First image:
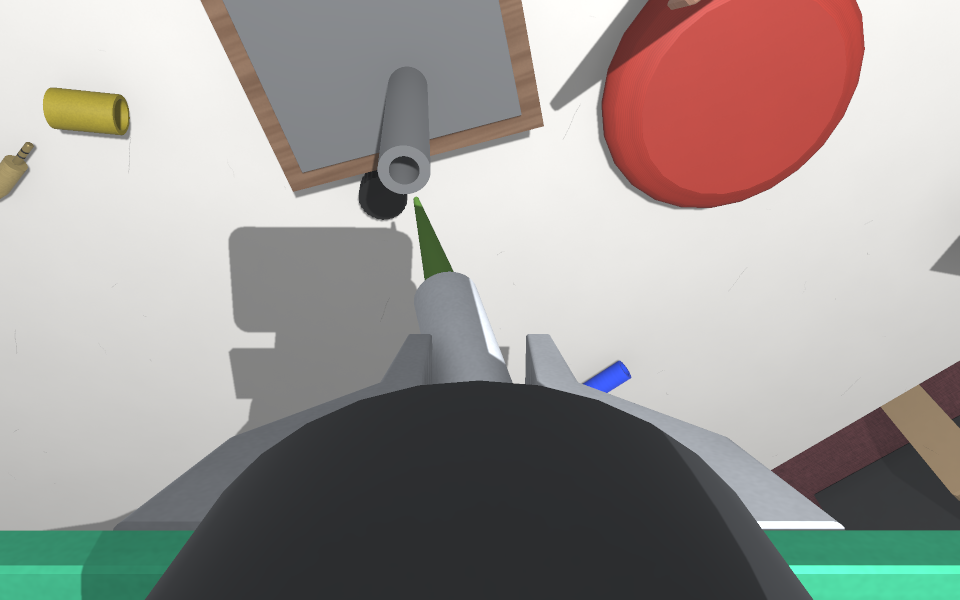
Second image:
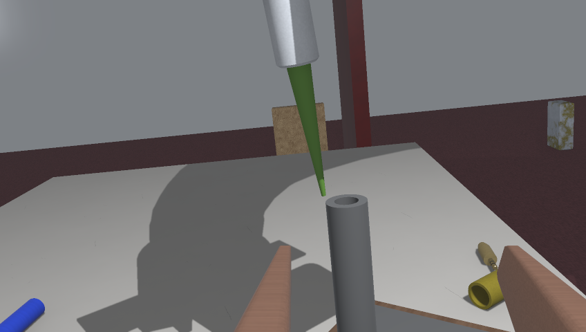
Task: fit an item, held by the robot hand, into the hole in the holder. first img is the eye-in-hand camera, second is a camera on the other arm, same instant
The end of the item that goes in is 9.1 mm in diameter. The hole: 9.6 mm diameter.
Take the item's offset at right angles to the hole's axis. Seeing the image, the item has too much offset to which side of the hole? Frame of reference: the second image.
The left
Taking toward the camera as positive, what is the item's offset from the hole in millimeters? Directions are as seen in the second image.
-4 mm
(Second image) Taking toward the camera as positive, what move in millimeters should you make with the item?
4 mm
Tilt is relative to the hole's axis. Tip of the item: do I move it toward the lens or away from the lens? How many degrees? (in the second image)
Toward the lens, 6°
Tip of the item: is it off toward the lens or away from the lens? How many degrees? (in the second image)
Away from the lens, 6°
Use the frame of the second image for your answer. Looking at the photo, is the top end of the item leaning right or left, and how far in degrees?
Left, 5°
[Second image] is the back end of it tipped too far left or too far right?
left
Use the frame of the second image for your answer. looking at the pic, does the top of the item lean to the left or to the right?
left
